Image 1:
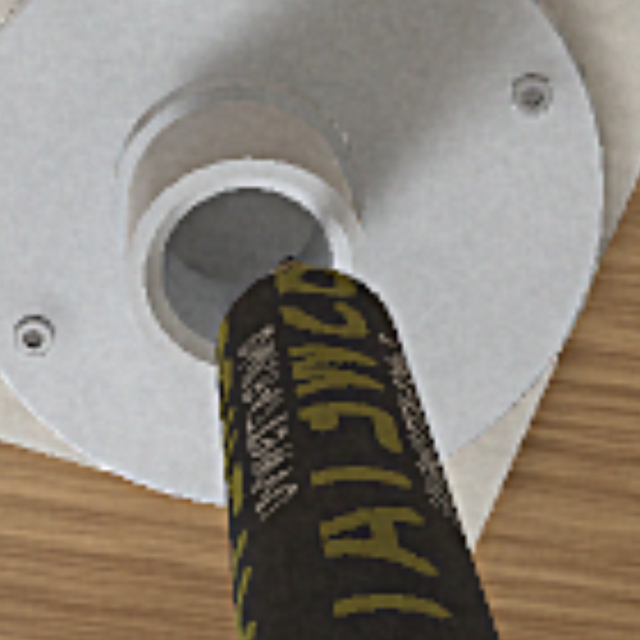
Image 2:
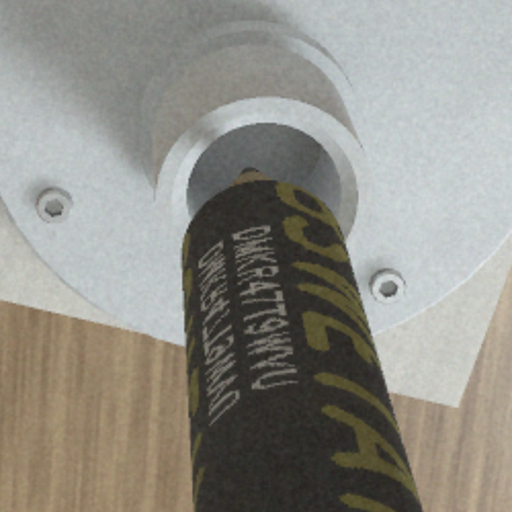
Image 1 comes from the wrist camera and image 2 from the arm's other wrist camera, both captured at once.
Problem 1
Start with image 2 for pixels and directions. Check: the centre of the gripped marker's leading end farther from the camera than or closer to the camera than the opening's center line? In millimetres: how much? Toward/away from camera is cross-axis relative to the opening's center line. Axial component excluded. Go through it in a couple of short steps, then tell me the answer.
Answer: Image 2: leading end at [249, 173], opening at [265, 201]
Image 1: leading end at [289, 264], opening at [248, 275]
Let g be the gap along the axis, d the offset away from image 2's camera, and s the offset to the right in image 2
s ≈ -1.2 mm
In image 2 it looks -4.0 mm out along the axis: 0.39 g + 0.92 d + 0.01 s = -4.0
In image 1 it looks 5.0 mm across the axis (right is positive): -1.0 d - 0.01 s = 5.0
Solving: g = 1.5 mm, d = -5.0 mm
=> closer, 5.0 mm
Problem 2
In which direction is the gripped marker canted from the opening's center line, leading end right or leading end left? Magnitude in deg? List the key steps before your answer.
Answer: Leading end at [249, 173]
50 mm back along its center line: [280, 358]
If it were straight, that would be at [286, 352]
The difference has a component of 7.6 px left
At about 9.96 px/mm, that's 7.6 / 9.96 = 0.8 mm
Its tail end leans asin(0.8 / 50) = 1° that way, so its leading end points right
=> right, 1°
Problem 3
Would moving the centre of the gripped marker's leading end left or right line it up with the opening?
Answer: right
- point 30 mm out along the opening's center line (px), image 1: [266, 384]
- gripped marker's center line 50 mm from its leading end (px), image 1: [328, 460]
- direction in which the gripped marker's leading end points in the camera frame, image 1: [0.01, -0.31, 0.95]
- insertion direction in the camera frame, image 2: [0.00, -0.32, 0.95]
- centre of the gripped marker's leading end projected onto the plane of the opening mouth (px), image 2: [248, 169]
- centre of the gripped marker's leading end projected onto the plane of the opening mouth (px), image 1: [288, 259]
